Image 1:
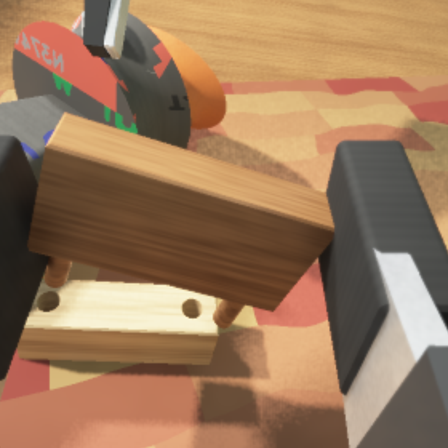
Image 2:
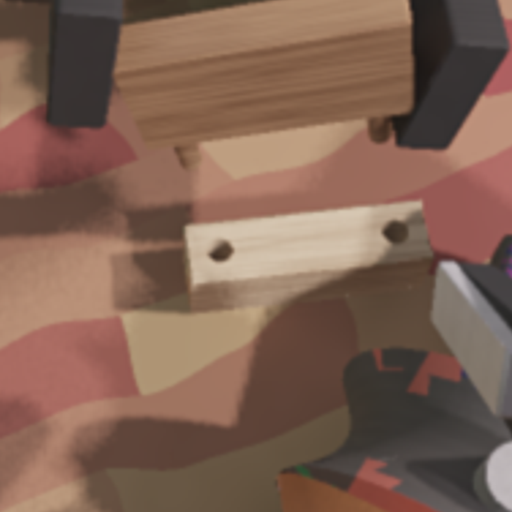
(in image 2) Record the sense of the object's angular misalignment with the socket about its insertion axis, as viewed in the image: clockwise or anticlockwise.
clockwise

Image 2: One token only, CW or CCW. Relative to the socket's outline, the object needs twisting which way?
CCW

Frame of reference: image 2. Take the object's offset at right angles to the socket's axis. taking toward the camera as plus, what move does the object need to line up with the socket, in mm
+7.7 mm

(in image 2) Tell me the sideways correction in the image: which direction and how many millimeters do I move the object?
Right, 7.1 mm

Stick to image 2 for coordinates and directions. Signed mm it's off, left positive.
7.1 mm

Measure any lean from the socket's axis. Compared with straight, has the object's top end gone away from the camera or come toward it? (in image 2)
Toward

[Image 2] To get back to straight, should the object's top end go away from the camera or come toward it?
Away

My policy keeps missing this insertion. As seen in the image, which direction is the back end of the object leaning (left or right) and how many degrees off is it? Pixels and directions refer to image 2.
Left, 11.0 degrees
